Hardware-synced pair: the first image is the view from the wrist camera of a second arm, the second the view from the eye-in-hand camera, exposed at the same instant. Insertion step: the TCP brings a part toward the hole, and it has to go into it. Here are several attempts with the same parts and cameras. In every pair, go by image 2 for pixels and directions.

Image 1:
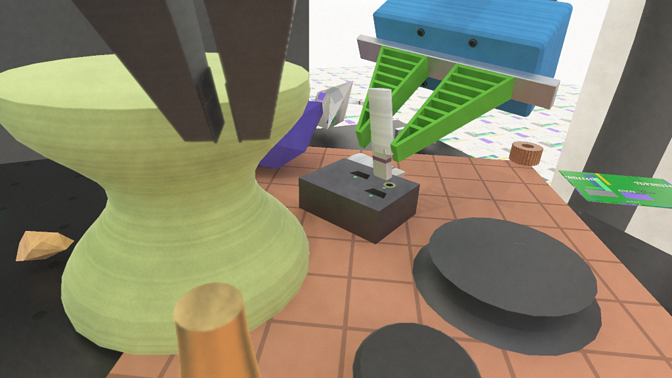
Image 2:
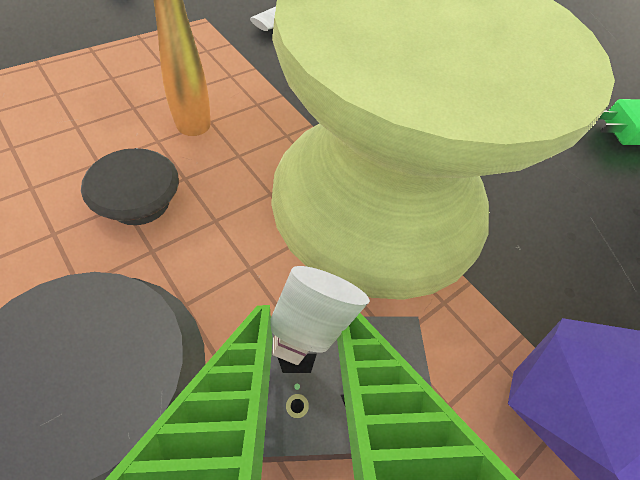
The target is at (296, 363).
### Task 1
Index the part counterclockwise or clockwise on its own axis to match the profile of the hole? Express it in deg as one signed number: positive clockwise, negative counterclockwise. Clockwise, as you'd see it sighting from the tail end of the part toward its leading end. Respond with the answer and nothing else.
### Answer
-20

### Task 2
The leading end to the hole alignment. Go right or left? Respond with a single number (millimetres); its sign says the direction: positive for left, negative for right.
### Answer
-3.7

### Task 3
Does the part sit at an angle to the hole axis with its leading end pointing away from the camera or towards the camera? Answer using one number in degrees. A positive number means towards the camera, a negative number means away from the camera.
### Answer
2
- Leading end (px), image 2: (287, 353)
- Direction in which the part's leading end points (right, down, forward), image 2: [-0.26, 0.54, 0.80]

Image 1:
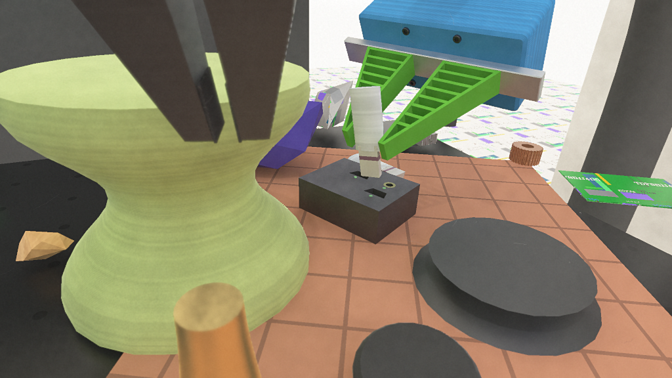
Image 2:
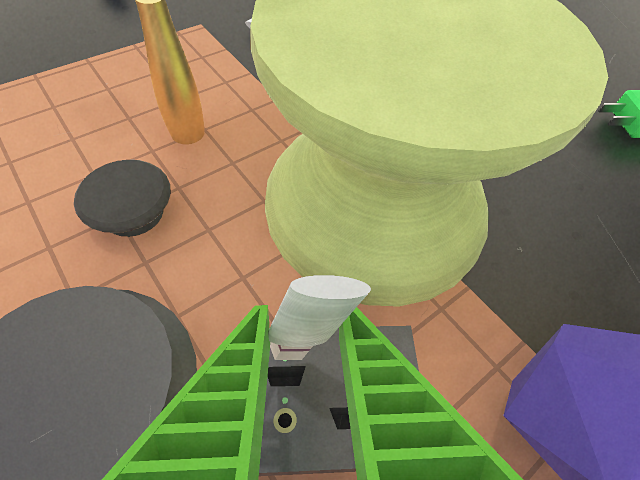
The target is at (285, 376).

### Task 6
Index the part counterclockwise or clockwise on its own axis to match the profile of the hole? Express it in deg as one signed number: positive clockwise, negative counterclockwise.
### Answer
3

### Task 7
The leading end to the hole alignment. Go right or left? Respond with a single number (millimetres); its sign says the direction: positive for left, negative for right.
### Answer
0.8

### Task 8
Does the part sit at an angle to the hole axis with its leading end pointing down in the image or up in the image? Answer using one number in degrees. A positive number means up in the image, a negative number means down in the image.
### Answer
0
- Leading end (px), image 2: (287, 352)
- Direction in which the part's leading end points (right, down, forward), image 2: [-0.27, 0.53, 0.80]

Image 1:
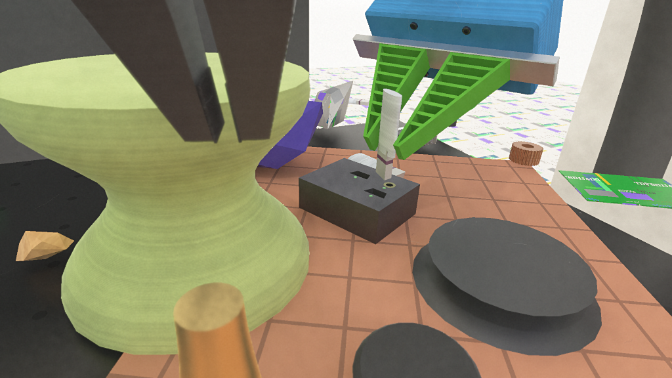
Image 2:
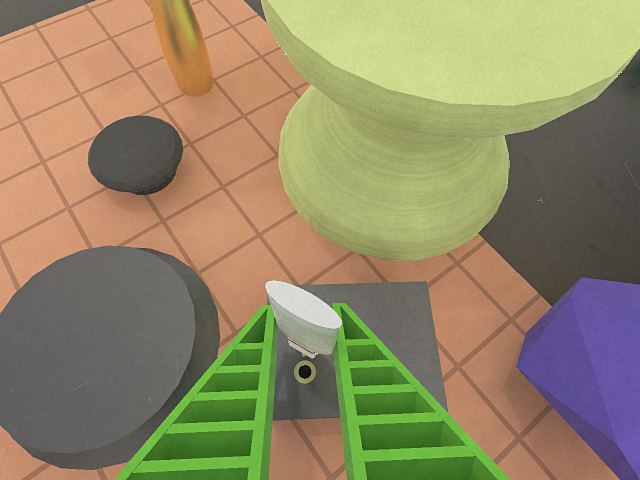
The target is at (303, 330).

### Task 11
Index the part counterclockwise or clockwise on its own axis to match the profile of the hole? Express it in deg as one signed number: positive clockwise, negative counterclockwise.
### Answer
-32

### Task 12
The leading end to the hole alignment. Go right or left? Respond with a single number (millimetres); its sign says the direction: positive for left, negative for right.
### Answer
0.5

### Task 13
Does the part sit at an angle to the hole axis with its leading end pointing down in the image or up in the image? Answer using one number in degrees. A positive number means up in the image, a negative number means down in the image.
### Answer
0
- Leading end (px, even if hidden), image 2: (304, 345)
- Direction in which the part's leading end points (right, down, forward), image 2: [-0.03, 0.43, 0.90]

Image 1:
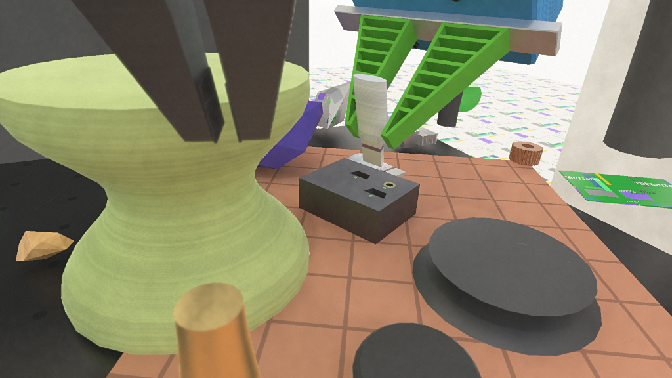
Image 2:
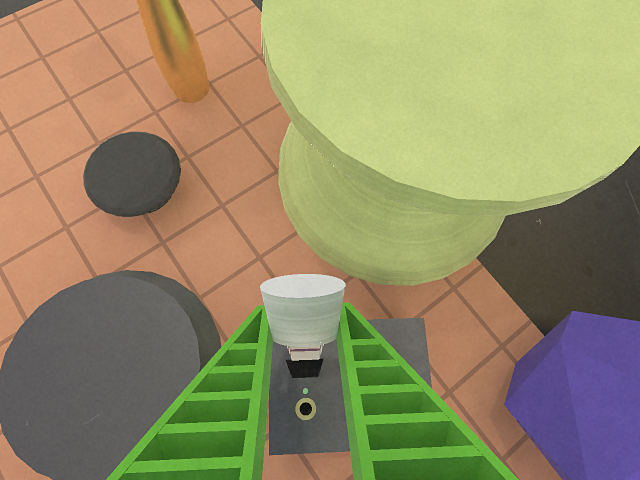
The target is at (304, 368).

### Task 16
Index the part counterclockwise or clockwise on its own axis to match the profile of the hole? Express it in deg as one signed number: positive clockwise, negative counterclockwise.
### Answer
0

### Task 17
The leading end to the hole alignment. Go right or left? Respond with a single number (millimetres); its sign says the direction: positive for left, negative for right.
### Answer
-0.1

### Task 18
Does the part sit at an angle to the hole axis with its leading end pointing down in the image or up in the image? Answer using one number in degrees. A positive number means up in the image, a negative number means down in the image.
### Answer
-15
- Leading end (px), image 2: (305, 352)
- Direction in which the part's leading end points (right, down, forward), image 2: [-0.02, 0.54, 0.84]
